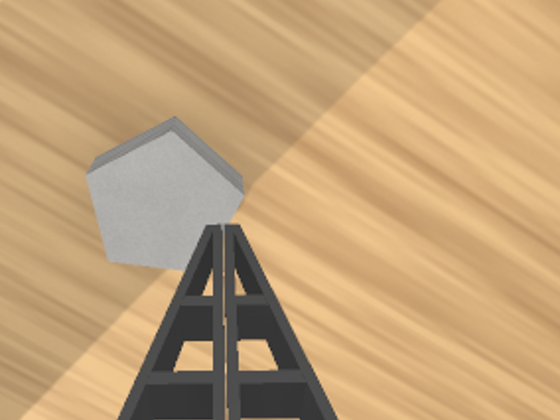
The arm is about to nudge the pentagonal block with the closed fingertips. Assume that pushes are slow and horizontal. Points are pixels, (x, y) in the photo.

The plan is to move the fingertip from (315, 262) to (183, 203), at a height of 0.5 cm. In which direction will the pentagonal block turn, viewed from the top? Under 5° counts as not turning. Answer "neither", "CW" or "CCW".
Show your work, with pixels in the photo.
In the photo, it goes mostly left.
The center of mass is at (164, 198).
The push's line passes through the center of mass.
Pushing left, through the center of mass, slides it with almost no turn.
Answer: neither
